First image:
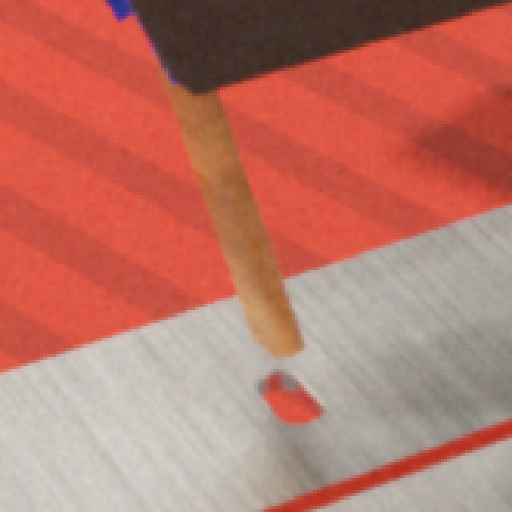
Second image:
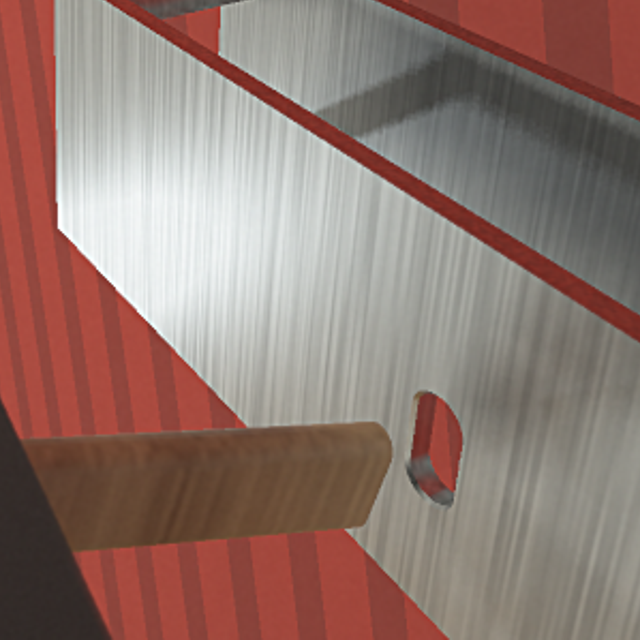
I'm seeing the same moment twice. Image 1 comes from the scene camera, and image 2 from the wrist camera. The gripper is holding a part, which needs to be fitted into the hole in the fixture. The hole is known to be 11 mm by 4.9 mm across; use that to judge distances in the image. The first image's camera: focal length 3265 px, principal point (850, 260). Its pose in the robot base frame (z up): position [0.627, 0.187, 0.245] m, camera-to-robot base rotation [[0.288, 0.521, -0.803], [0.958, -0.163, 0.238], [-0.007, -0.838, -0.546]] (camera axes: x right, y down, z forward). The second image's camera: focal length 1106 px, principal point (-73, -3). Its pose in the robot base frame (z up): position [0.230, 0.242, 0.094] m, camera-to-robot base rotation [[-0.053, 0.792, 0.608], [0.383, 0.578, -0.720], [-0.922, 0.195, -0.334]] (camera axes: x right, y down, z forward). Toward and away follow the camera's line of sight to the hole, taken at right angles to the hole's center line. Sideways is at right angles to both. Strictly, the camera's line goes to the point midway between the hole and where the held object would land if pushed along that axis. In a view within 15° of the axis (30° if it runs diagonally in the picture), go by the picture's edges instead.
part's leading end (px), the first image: (279, 342)
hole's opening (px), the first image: (289, 396)
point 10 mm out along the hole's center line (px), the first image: (280, 324)
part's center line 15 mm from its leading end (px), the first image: (238, 224)
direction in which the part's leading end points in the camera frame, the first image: [0.24, 0.89, 0.39]
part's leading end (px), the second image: (364, 474)
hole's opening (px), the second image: (432, 450)
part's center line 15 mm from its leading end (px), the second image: (212, 485)
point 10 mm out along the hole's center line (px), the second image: (340, 490)
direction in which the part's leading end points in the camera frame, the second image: [0.94, 0.08, 0.32]
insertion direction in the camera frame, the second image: [0.92, -0.19, 0.33]
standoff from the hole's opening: 7.3 mm
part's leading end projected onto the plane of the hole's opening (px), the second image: (431, 445)
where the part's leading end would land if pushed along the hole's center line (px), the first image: (286, 395)
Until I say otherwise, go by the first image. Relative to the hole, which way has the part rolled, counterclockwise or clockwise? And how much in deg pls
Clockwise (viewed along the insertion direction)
2° clockwise
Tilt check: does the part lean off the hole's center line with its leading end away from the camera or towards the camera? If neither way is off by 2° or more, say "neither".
towards
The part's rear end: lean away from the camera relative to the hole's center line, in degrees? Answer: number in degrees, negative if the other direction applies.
+12
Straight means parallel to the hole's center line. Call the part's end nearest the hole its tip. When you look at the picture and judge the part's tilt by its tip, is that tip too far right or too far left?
The tip is too far right.
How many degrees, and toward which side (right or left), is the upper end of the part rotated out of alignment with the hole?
11° to the left
